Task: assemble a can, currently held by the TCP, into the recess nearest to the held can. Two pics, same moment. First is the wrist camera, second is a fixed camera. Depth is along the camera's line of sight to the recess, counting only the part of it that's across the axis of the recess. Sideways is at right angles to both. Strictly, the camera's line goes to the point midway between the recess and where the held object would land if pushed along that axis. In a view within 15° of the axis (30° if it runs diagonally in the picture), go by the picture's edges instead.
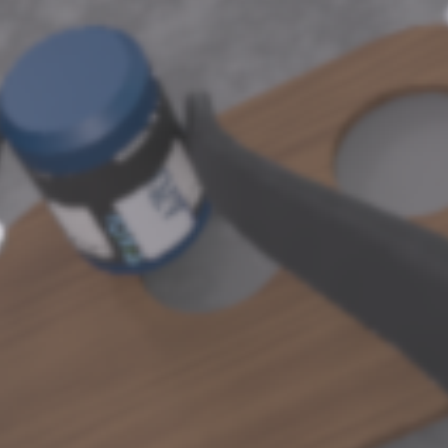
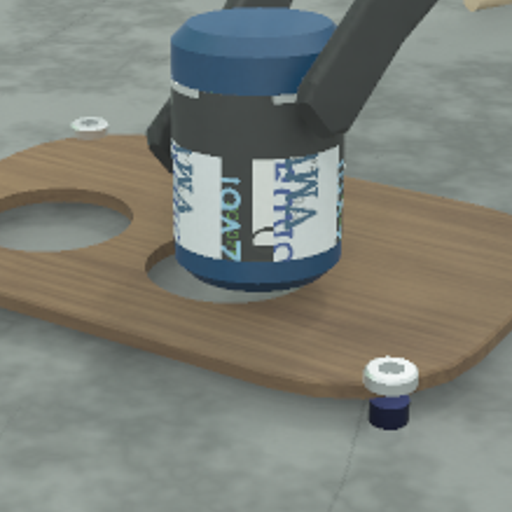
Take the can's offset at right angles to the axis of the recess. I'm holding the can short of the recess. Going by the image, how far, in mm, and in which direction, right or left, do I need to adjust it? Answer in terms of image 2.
3.7 mm, left
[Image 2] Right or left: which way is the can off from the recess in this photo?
It's off to the right.
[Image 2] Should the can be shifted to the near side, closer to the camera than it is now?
No
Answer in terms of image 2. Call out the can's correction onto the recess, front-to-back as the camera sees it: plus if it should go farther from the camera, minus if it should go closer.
+9.4 mm
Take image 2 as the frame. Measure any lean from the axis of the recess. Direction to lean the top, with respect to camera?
Toward the camera.
